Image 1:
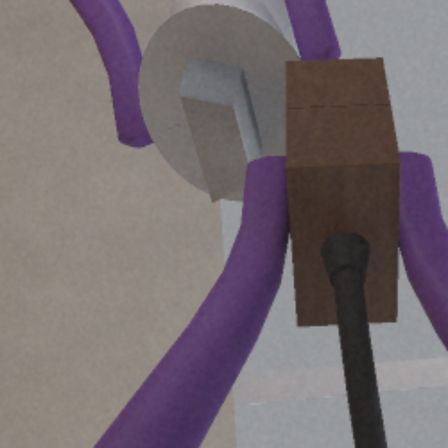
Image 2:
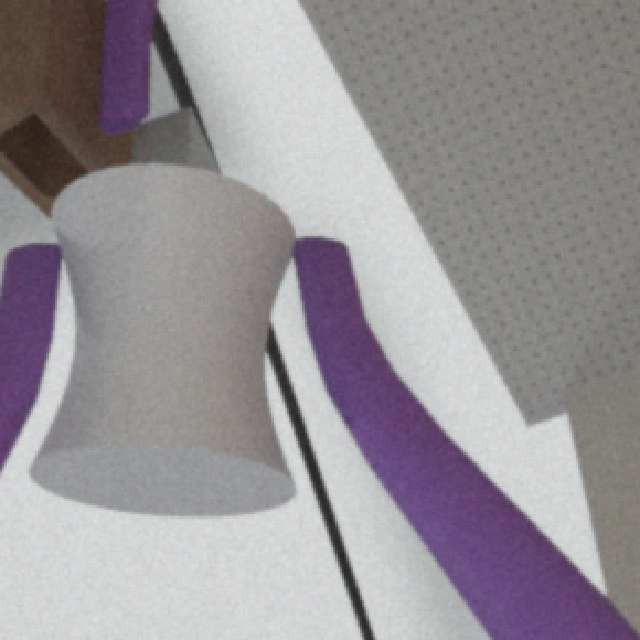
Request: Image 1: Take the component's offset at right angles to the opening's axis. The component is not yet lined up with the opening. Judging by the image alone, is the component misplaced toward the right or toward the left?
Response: Toward the left
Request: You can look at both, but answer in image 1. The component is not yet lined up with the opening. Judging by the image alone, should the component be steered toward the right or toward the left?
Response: Toward the right
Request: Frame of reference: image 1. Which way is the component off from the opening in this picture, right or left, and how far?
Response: Left, 20.9 mm
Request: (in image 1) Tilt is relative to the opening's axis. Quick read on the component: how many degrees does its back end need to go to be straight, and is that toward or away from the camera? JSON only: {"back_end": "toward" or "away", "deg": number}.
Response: {"back_end": "toward", "deg": 2}
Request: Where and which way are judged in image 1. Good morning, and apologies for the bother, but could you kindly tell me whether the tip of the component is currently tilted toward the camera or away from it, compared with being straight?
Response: Toward
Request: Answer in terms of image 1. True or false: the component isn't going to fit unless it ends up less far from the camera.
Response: True
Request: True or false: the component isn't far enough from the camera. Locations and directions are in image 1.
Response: False
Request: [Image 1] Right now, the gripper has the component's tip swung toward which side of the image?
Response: Left
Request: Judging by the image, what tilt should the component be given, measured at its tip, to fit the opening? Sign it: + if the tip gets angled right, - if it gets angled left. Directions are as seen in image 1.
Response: 4°
